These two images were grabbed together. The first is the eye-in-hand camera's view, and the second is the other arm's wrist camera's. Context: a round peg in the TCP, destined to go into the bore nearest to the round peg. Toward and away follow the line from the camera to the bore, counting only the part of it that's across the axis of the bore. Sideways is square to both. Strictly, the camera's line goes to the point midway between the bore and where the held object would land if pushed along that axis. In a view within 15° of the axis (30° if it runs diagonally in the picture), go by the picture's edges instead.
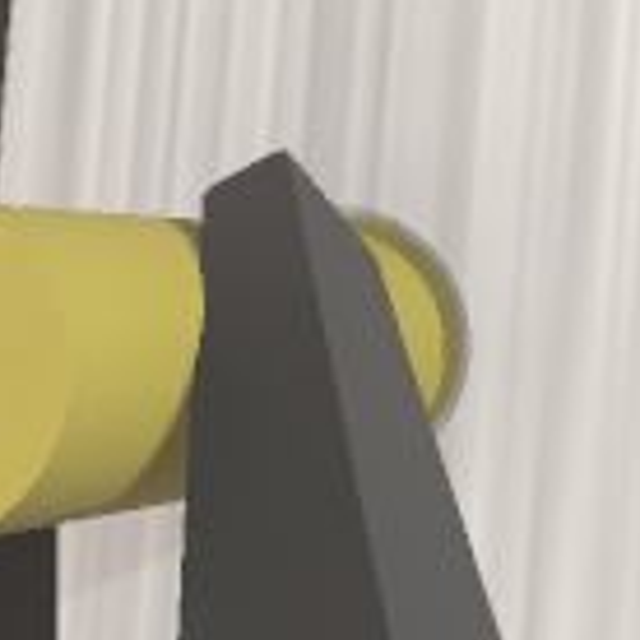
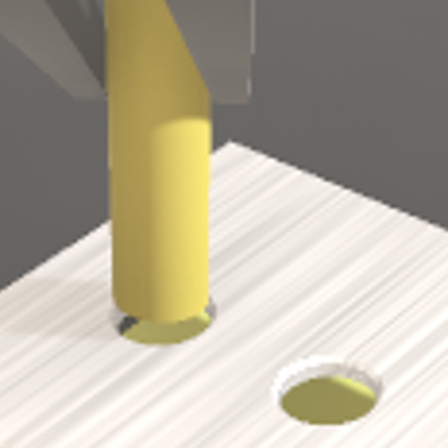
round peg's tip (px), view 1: [330, 349]
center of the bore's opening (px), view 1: [343, 340]
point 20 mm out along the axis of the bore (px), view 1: [207, 411]
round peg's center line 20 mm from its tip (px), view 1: [202, 356]
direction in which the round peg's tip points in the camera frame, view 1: [0.24, 0.23, 0.94]
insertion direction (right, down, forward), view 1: [0.27, 0.09, 0.96]
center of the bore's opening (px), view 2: [163, 313]
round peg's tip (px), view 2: [160, 298]
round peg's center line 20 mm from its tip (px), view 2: [159, 143]
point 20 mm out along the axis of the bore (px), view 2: [143, 169]
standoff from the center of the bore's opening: 2.3 mm
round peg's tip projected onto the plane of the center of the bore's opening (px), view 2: [162, 313]
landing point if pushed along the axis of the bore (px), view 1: [344, 342]
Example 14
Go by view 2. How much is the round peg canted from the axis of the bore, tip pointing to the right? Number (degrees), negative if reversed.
-6
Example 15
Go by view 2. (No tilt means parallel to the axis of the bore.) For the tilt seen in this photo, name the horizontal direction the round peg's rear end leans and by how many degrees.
Right, 6°
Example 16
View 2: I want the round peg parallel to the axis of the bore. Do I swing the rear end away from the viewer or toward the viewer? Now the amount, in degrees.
5° toward
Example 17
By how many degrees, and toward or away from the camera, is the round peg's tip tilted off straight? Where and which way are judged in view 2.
5 degrees, toward the camera.
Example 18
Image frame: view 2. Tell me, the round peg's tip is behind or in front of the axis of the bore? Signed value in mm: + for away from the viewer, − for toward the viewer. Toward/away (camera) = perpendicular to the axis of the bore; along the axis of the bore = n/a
-0.1
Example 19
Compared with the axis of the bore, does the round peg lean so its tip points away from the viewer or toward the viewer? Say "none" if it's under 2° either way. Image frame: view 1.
away
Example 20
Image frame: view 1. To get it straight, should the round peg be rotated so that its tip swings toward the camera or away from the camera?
Toward the camera
